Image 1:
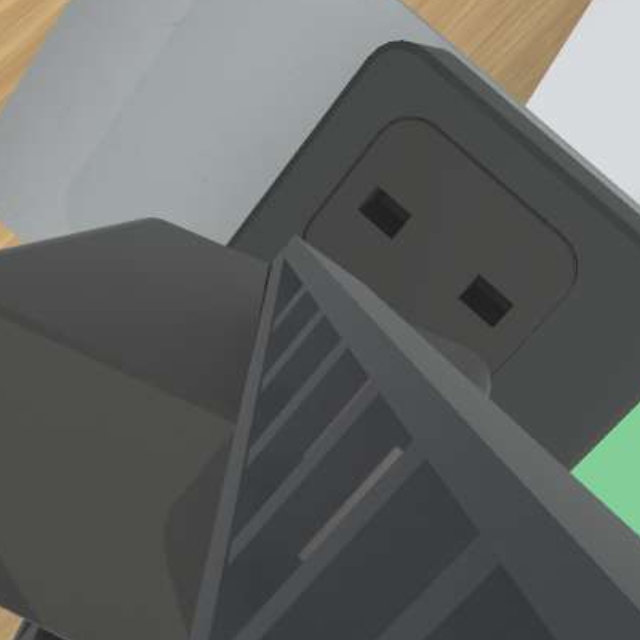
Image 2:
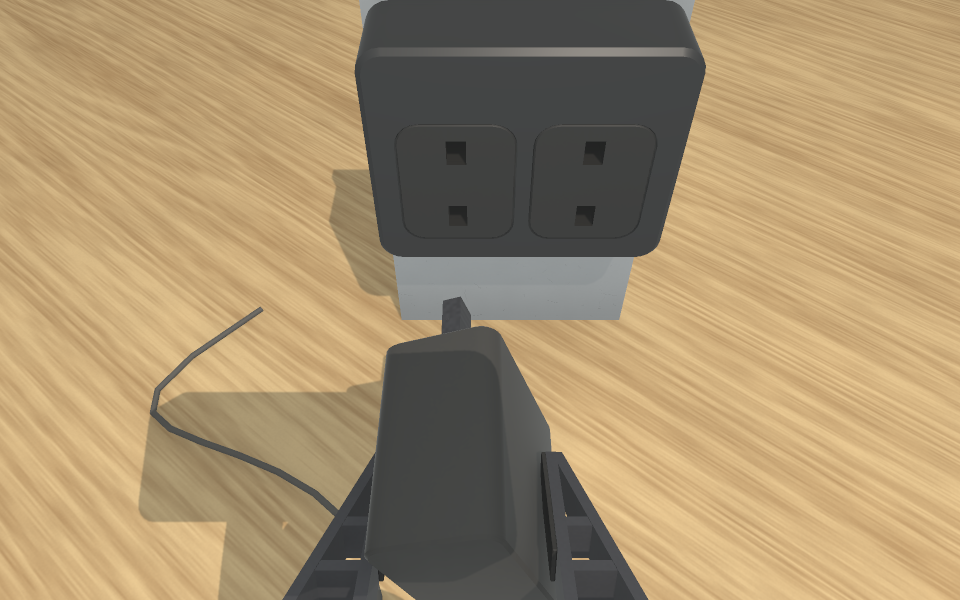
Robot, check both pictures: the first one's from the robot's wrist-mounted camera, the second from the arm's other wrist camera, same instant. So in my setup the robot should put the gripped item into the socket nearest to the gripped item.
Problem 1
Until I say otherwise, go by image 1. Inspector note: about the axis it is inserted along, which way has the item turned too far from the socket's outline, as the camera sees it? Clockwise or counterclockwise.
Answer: counterclockwise

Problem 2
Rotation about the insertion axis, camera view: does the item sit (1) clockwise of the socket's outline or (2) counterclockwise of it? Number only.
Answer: 2

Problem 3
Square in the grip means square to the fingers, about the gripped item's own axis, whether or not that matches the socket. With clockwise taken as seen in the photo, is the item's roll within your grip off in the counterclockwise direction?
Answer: Yes

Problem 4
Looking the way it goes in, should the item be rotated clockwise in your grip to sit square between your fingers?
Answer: Yes

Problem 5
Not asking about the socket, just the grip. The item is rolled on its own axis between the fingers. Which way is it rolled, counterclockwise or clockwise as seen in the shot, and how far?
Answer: Counterclockwise, 19°

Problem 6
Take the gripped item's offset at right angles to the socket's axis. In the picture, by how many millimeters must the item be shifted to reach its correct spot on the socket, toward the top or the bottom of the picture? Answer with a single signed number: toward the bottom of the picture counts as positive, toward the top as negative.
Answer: -4 mm

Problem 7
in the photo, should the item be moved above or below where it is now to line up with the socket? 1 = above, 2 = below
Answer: 1

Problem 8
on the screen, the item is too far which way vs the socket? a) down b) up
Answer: a

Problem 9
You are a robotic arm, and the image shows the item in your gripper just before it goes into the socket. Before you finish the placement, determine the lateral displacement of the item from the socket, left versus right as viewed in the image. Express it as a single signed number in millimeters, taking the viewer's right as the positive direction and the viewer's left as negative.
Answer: -3 mm

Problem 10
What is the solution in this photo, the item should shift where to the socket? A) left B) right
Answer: B
